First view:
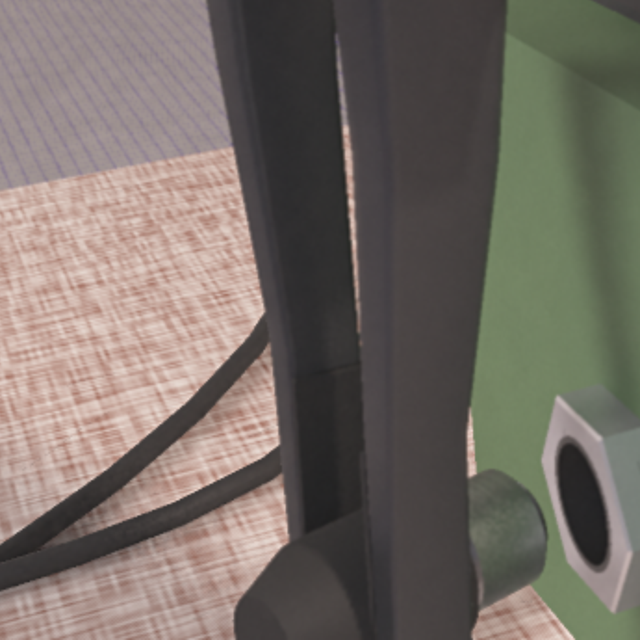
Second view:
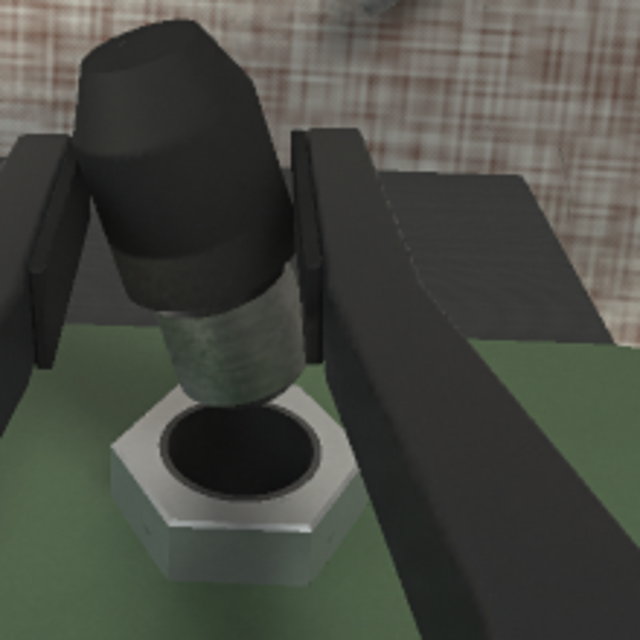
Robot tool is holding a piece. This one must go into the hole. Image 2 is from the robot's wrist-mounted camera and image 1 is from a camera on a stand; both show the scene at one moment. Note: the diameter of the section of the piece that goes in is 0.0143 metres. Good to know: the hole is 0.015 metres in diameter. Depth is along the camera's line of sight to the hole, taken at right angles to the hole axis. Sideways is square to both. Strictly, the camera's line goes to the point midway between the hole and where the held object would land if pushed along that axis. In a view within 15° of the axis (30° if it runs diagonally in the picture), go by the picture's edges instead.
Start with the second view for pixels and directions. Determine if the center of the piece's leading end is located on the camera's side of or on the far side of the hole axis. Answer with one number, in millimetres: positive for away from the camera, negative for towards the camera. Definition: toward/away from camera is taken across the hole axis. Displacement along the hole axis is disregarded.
0.3
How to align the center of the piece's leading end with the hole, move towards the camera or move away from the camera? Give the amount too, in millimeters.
0.3 mm towards
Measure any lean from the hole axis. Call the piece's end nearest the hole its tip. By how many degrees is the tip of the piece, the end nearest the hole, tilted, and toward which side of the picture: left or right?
19° to the right
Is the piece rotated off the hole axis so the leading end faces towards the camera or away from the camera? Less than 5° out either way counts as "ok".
ok
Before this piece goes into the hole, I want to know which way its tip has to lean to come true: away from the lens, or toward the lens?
Toward the lens
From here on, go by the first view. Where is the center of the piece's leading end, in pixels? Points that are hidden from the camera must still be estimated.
[520, 520]
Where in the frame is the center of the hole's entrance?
[582, 503]
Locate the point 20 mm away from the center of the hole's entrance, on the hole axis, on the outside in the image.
[428, 549]
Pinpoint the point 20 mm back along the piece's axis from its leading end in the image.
[388, 586]
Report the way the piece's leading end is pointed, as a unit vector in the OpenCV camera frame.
[0.71, -0.17, 0.68]
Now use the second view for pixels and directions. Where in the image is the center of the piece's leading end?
[252, 376]
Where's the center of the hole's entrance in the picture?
[240, 446]
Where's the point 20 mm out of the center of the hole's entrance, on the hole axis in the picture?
[247, 267]
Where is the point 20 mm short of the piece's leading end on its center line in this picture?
[194, 202]
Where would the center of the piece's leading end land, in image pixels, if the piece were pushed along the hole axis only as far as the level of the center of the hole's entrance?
[250, 445]
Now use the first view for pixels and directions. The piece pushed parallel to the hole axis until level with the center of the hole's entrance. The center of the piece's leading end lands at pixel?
[579, 502]
